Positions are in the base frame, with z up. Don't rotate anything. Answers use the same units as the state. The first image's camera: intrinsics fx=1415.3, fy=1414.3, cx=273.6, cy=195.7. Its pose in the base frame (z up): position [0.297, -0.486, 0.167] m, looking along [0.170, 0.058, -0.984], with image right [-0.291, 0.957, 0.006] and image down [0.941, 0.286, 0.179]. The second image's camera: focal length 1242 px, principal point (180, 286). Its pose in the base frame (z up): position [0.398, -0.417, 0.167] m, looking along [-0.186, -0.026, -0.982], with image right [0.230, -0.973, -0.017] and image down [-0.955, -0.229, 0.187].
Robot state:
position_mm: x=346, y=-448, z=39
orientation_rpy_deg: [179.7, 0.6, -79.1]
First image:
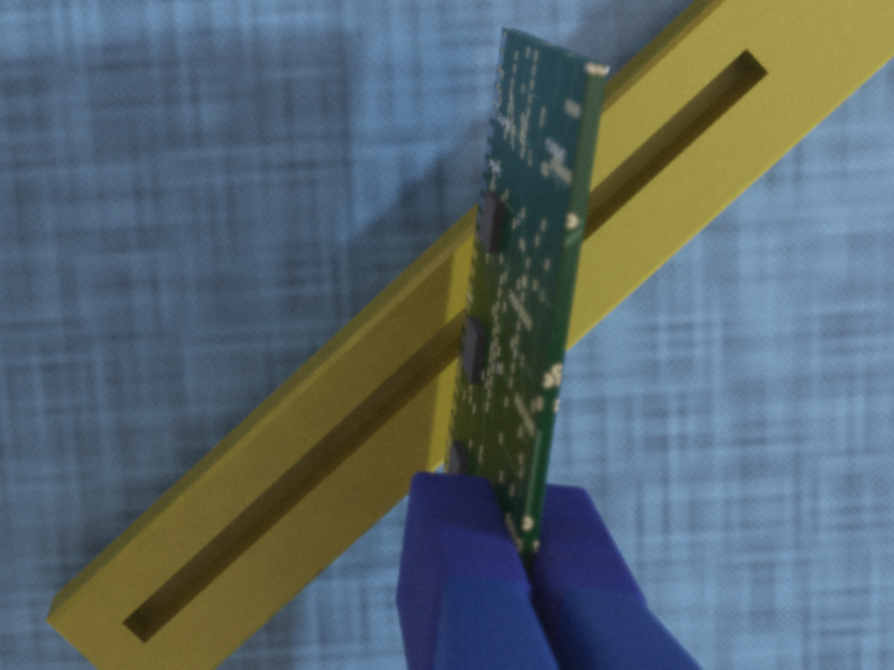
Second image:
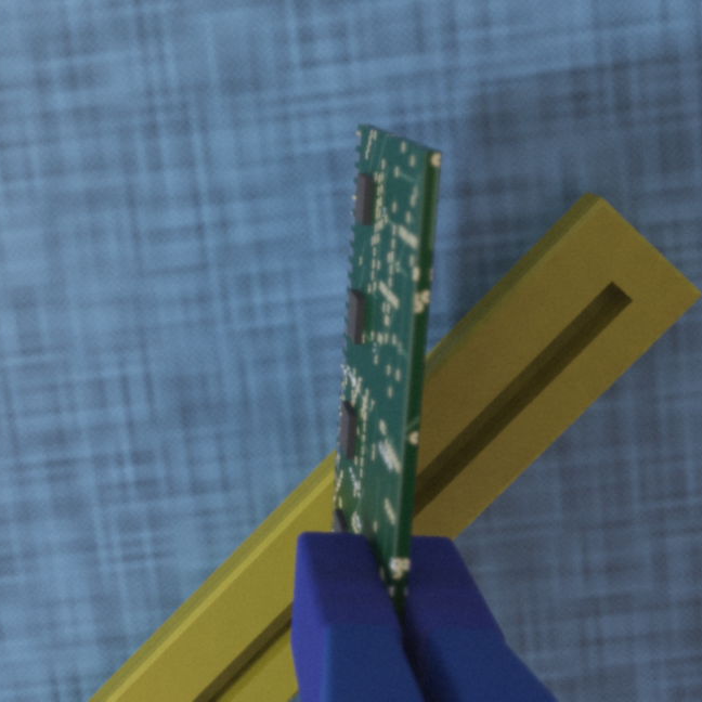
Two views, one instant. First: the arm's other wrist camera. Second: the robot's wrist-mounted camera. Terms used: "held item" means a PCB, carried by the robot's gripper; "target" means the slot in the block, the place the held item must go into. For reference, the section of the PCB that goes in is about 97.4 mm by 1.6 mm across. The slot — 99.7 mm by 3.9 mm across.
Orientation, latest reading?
[179.7, 0.6, -79.1]
